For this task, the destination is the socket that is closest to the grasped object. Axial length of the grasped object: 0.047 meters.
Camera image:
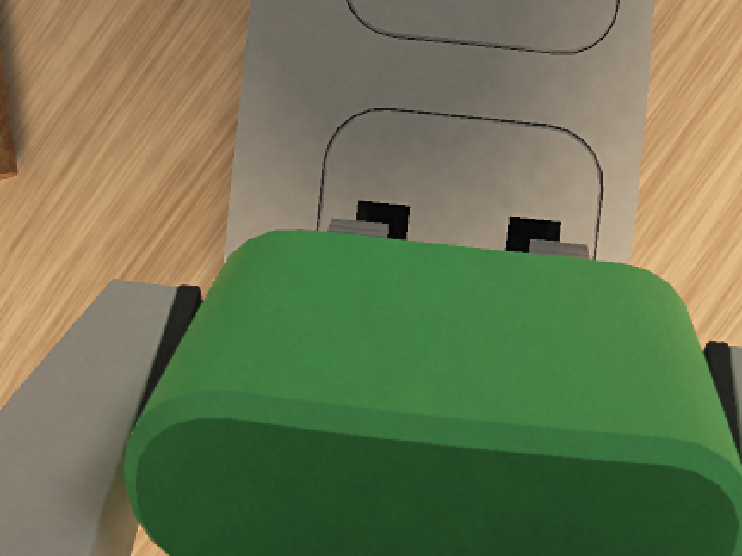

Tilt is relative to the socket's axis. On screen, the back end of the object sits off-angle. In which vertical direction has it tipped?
Down
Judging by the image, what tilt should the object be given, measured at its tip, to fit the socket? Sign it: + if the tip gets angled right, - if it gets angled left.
-2.1°
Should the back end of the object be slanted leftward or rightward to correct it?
It should be slanted rightward.
